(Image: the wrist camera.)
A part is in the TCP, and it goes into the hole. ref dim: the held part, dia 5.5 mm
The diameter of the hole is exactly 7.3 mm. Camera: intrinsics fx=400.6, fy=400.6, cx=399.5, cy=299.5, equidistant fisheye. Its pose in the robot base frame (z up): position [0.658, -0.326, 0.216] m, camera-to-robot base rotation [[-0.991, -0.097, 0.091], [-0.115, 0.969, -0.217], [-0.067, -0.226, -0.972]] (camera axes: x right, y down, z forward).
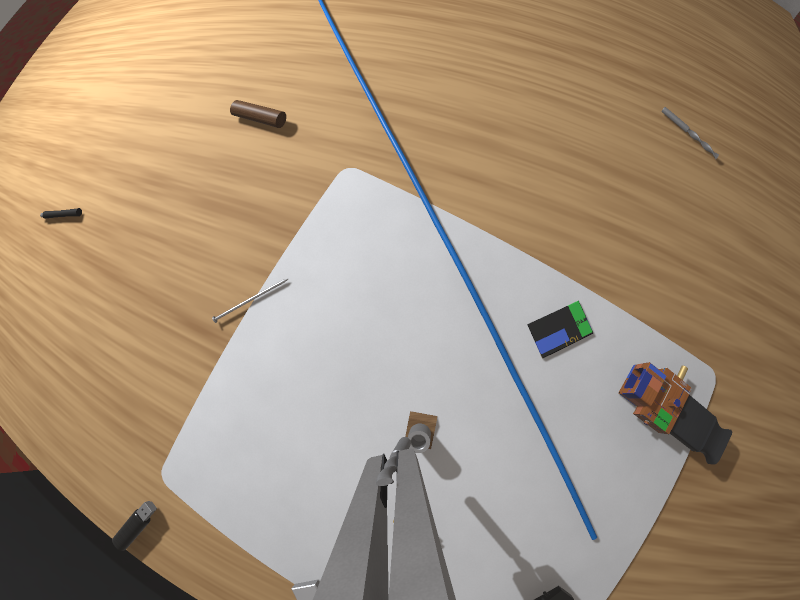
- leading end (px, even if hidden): (405, 442)
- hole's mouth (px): (418, 442)
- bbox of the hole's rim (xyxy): [410, 435, 425, 449]
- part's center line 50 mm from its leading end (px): (387, 475)
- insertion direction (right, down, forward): [0.09, 0.09, 0.99]
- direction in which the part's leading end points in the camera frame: [0.12, 0.13, 0.98]
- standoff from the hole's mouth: 16.6 mm
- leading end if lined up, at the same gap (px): (416, 451)
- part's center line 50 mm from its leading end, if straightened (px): (392, 481)
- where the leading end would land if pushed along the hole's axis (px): (407, 433)
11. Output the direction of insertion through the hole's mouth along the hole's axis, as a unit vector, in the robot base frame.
[-0.01, -0.14, -0.99]
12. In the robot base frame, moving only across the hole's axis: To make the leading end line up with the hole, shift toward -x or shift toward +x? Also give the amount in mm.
-x, 5.7 mm
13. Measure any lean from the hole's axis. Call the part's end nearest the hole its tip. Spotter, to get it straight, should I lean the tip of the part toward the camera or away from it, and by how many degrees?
Toward the camera, 2°
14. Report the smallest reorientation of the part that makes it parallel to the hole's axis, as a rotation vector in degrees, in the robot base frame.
[-2, -2, 0]
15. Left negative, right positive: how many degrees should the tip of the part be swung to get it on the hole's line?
-2°
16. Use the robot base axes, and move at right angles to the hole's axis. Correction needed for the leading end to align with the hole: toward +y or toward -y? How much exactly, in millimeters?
+y, 3.6 mm
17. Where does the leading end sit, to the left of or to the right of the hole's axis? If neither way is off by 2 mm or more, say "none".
left
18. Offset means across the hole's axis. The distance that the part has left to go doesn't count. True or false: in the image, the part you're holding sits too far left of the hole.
True
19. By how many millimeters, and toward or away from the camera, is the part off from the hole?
2.9 mm toward the camera.
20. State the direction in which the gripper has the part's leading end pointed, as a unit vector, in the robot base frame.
[-0.05, -0.10, -0.99]
